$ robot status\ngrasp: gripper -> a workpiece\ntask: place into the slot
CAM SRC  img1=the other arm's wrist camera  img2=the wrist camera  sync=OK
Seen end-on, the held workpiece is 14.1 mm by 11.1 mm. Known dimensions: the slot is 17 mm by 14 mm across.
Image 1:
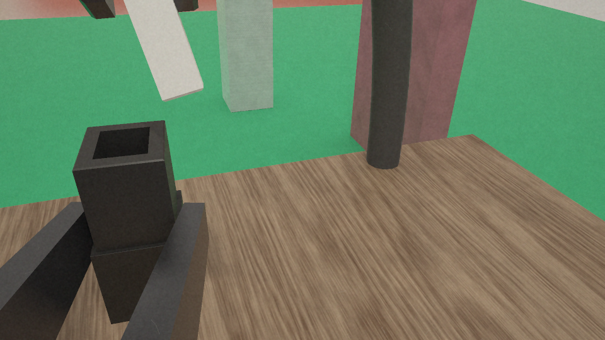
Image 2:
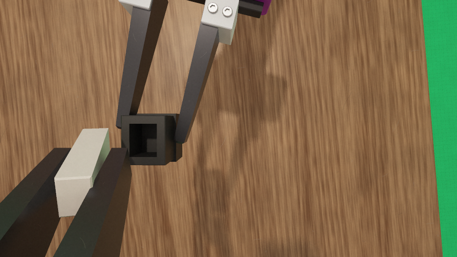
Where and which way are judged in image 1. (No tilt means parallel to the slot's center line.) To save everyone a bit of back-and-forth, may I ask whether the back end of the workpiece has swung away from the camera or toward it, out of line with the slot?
Away
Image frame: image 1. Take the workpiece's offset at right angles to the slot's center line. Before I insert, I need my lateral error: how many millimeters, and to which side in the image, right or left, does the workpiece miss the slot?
18 mm, right
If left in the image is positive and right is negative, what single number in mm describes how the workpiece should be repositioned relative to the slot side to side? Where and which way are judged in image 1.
+18 mm
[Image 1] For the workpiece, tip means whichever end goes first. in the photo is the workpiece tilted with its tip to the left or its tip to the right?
right
